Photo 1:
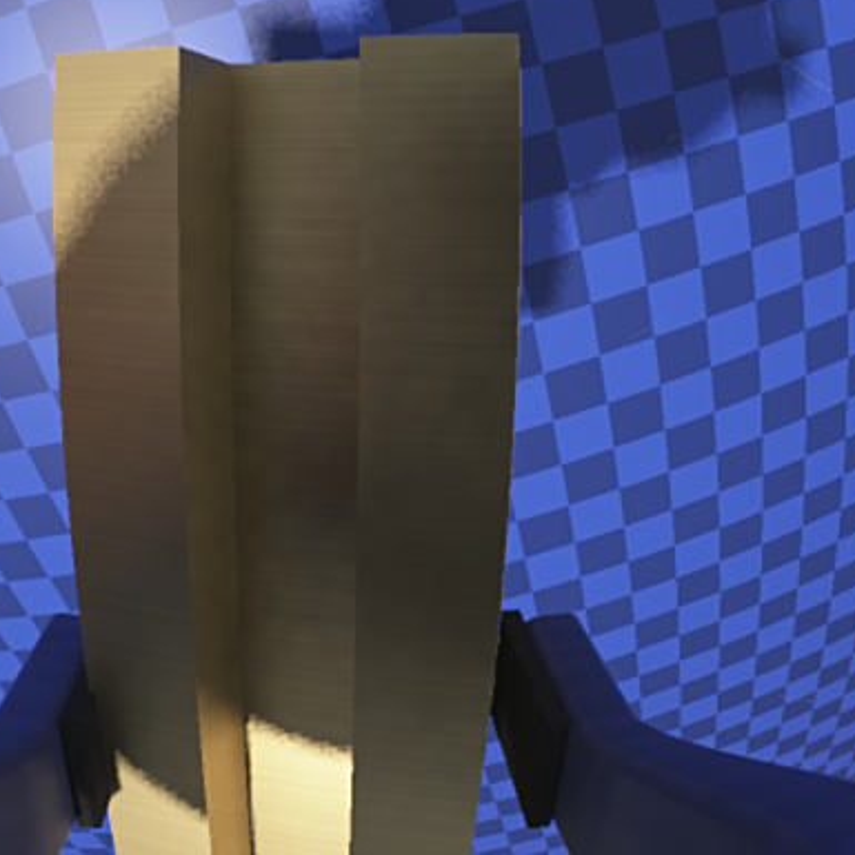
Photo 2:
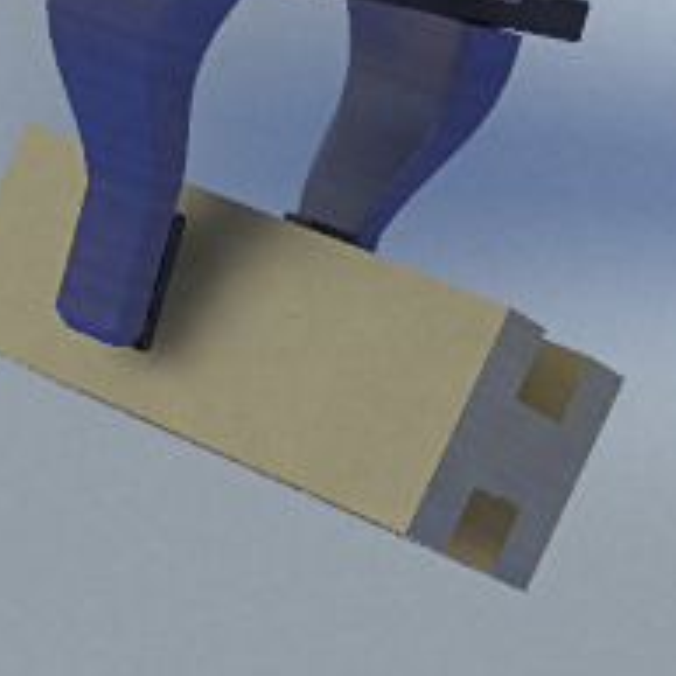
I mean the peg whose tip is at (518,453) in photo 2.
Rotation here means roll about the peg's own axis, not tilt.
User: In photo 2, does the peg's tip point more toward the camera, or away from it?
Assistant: toward

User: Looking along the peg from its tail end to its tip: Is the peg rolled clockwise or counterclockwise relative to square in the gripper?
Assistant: counterclockwise

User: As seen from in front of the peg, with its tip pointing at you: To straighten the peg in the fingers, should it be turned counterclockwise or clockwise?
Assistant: counterclockwise

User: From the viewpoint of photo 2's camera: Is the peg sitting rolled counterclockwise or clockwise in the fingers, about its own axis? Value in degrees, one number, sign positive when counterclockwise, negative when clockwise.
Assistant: -15
